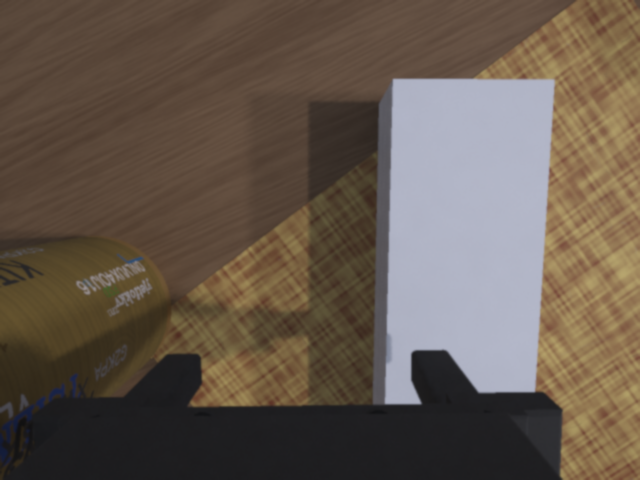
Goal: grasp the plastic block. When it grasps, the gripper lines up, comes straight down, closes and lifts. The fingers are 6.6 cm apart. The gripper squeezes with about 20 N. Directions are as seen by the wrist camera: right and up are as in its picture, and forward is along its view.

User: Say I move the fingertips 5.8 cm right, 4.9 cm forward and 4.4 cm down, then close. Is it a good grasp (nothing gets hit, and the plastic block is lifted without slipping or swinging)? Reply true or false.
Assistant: true

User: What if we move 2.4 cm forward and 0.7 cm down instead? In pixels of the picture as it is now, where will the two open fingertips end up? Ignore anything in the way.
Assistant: (219, 370) and (397, 367)

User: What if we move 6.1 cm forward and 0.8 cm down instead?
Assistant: (238, 347) and (382, 345)

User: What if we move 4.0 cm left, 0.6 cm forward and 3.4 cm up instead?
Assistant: (84, 261) and (284, 257)

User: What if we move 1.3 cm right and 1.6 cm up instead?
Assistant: (242, 320) and (452, 317)

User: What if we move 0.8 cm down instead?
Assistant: (201, 396) and (410, 393)

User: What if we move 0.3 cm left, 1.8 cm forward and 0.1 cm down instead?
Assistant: (207, 357) and (391, 354)

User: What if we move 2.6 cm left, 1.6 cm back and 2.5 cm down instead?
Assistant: (93, 477) and (330, 475)
